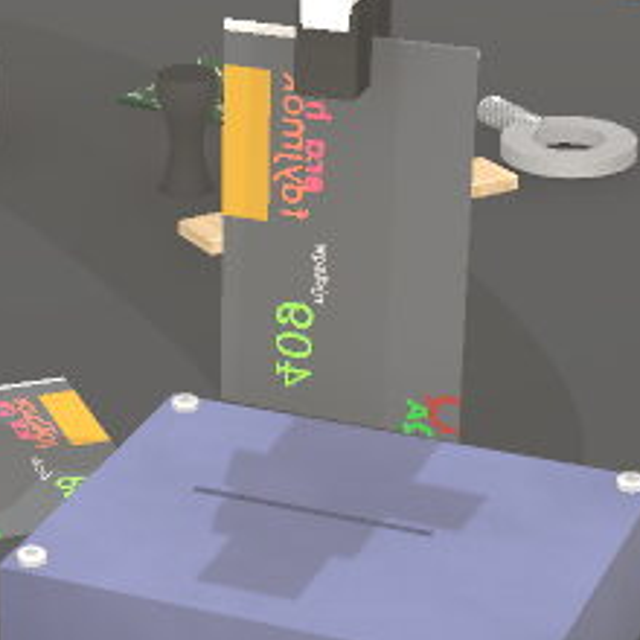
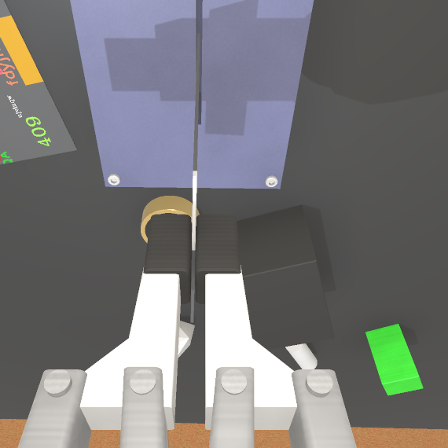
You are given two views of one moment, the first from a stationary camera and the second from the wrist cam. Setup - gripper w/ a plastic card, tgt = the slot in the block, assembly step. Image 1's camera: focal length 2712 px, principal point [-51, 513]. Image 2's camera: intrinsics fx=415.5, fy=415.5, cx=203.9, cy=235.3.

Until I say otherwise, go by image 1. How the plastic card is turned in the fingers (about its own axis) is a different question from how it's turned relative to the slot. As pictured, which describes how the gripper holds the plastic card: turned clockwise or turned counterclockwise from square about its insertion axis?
It's held turned clockwise from square.
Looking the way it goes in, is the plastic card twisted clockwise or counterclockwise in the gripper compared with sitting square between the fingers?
It's twisted clockwise in the gripper.
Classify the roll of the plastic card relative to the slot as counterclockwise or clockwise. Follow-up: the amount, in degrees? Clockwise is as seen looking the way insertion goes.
1° clockwise
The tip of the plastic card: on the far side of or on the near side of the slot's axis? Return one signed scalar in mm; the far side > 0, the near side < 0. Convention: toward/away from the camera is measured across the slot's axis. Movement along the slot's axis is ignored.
-2.2
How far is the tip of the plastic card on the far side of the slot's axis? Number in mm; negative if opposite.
-2.2
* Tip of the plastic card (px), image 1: [337, 420]
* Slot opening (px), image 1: [311, 511]
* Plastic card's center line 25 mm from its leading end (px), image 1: [340, 313]
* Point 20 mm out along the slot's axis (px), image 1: [313, 429]
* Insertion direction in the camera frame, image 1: [0.04, 0.89, 0.46]
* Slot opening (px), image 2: [198, 66]
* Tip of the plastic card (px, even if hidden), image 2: [197, 103]
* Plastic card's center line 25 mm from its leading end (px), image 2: [196, 136]
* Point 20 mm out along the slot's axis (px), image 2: [198, 87]
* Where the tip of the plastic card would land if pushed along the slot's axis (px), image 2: [197, 79]
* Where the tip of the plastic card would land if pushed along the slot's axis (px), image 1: [334, 516]
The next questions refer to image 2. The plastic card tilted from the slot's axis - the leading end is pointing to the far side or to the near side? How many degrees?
0°
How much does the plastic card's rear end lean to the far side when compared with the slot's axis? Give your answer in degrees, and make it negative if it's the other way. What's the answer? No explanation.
0
